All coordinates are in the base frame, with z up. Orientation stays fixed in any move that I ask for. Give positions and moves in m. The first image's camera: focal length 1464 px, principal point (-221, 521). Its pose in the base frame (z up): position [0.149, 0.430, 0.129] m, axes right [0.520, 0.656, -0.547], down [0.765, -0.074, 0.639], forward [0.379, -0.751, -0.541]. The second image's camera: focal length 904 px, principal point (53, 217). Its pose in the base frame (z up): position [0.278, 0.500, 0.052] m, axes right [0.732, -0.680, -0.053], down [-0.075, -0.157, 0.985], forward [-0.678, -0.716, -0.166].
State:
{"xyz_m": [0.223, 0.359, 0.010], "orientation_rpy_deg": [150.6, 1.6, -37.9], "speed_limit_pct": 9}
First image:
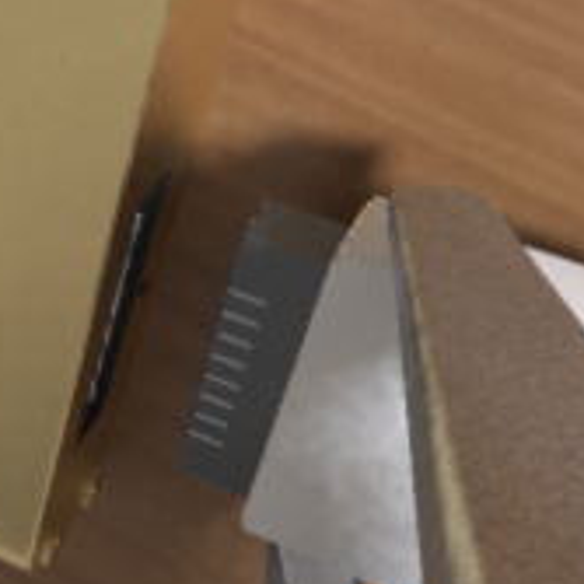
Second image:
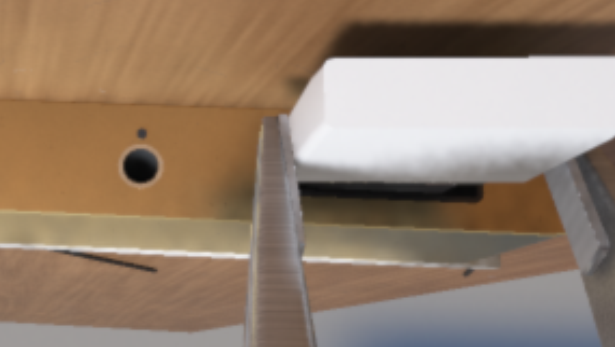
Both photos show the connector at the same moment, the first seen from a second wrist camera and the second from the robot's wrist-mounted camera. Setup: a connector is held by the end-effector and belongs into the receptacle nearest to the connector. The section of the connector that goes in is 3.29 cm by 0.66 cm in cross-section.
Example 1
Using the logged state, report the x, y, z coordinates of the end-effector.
[0.223, 0.359, 0.010]
